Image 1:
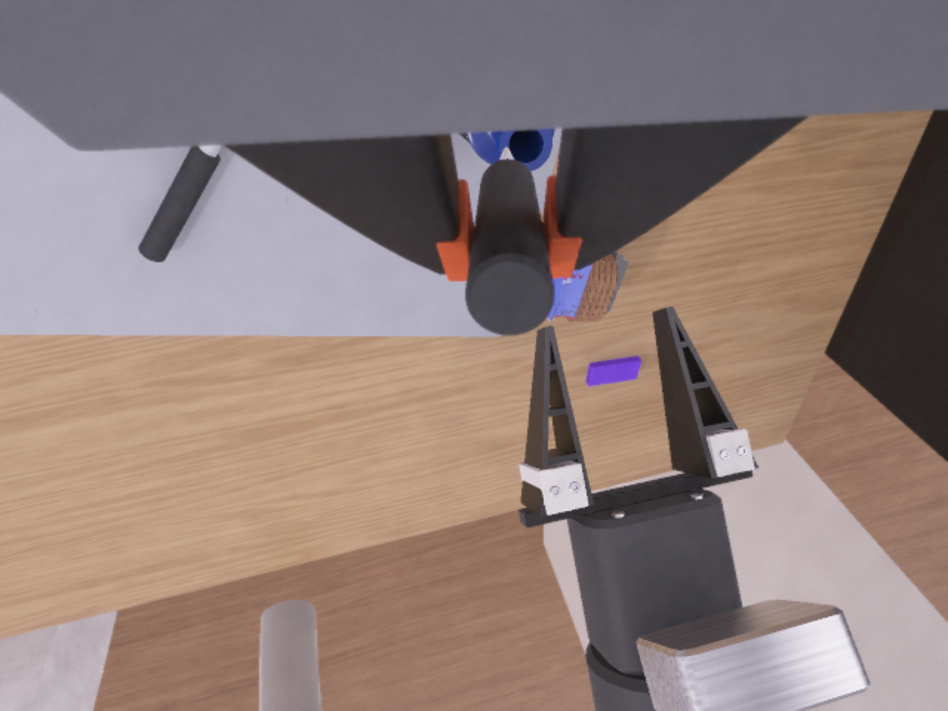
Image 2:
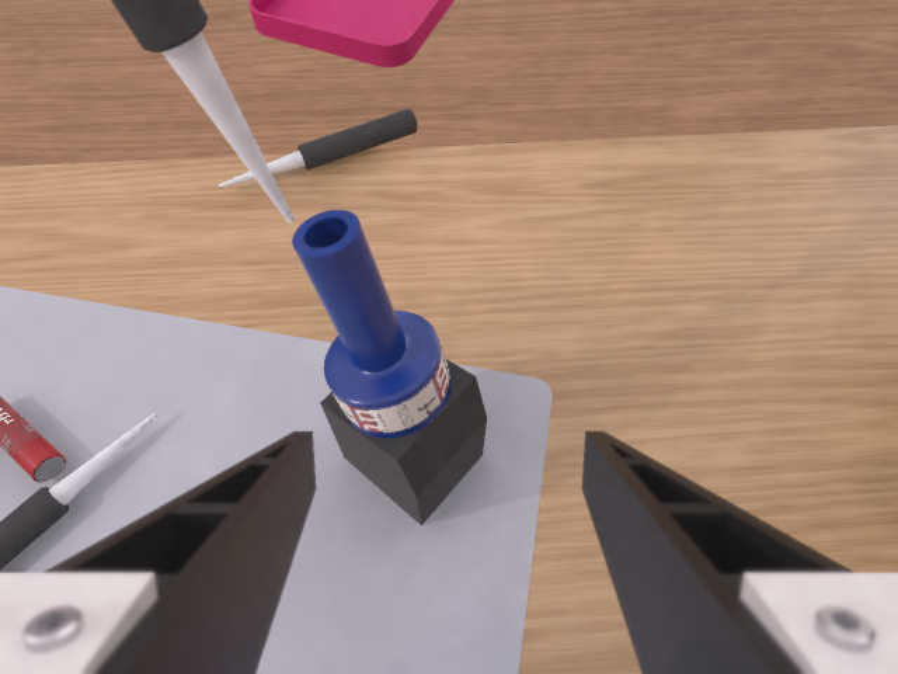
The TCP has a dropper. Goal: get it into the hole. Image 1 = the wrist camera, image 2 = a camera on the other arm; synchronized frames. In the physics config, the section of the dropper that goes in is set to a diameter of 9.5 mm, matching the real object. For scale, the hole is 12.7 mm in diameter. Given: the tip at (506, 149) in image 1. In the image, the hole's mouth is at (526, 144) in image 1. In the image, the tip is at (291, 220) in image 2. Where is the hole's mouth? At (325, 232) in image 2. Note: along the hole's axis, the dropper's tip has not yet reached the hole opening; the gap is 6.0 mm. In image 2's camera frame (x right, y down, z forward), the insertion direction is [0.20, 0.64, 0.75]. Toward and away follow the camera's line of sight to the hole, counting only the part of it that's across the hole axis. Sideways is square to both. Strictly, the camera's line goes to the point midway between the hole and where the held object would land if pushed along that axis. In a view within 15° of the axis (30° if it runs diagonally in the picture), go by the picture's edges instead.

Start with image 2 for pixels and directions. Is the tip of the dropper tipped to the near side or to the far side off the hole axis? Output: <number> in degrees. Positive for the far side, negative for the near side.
-2
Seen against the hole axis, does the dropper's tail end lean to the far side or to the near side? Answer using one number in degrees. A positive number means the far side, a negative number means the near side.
2
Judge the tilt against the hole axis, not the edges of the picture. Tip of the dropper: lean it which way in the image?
Left
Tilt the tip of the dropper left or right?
Left
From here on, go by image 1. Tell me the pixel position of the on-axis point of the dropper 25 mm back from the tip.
(506, 165)
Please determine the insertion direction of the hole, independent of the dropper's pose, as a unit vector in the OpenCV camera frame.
[-0.04, -0.51, 0.86]
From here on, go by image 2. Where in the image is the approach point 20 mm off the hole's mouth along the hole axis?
(298, 171)
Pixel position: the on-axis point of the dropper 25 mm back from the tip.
(242, 141)
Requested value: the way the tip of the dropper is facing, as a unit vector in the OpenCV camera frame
[0.28, 0.62, 0.73]
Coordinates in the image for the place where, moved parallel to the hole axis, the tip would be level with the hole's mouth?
(299, 237)
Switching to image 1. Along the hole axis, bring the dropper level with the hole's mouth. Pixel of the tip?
(504, 146)
